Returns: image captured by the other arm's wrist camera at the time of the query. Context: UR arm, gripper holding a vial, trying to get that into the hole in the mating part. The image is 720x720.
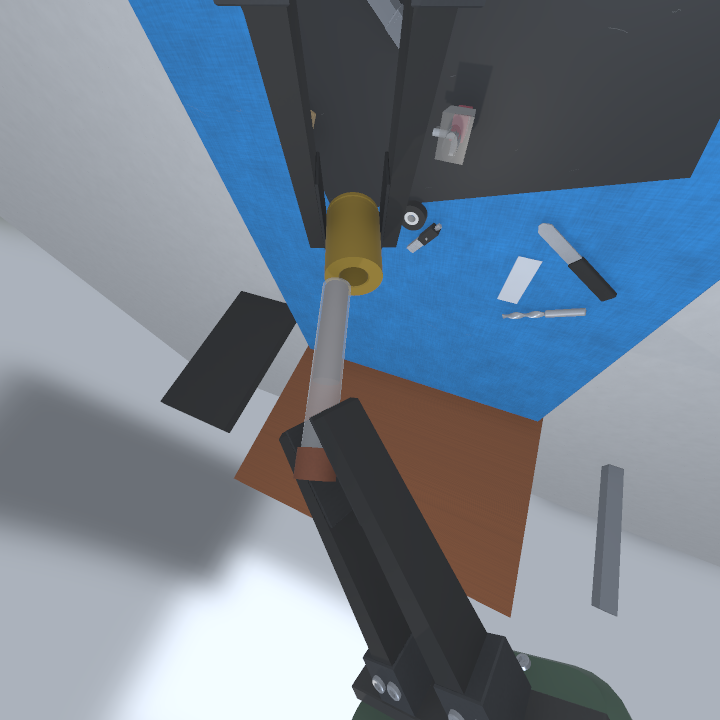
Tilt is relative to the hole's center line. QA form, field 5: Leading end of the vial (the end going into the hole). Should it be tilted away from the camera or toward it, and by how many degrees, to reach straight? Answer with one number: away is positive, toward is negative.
5°
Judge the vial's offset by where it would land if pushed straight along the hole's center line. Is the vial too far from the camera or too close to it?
Too close to the camera, by 1.4 mm.
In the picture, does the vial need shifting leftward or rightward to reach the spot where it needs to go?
It needs shifting rightward.
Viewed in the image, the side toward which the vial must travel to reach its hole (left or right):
Right
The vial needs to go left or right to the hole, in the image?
Right
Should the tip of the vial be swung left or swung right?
It should be swung left.
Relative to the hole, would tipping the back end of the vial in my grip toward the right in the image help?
Yes
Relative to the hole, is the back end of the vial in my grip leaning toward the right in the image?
No
